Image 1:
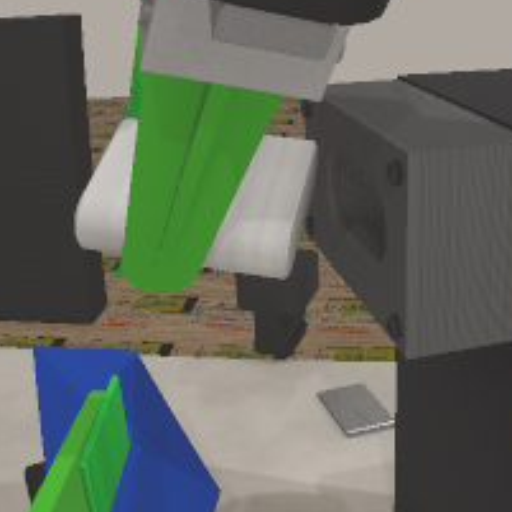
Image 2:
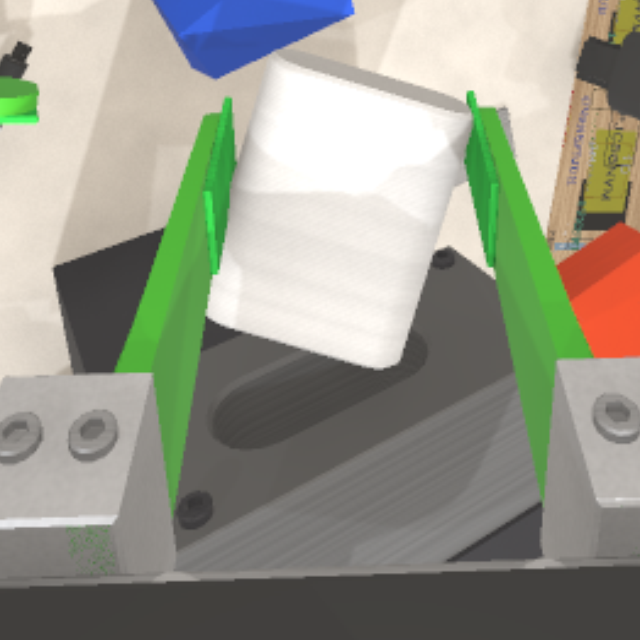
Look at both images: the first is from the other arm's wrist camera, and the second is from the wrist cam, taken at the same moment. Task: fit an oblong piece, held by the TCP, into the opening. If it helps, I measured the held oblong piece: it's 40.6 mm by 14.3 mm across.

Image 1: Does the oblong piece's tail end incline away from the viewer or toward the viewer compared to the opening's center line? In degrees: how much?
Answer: Away, 21°

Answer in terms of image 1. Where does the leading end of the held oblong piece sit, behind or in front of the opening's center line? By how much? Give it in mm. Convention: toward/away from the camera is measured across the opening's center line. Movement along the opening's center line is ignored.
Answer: In front, 4.9 mm

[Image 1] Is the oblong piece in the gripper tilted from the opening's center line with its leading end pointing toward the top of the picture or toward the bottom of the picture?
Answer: Down

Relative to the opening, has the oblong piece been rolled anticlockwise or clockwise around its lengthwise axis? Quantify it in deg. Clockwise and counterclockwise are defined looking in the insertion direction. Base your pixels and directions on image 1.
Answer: Clockwise, 27°
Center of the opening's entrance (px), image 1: (353, 205)
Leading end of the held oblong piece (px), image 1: (303, 207)
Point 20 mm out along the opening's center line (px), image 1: (273, 214)
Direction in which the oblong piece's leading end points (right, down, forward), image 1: [0.99, 0.13, -0.08]
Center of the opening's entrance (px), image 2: (323, 377)
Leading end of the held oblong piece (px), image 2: (298, 328)
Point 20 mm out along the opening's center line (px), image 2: (309, 283)
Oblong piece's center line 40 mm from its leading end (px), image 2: (358, 130)
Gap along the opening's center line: 13.7 mm
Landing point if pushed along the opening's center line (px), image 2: (308, 393)
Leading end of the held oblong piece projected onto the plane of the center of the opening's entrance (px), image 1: (358, 201)
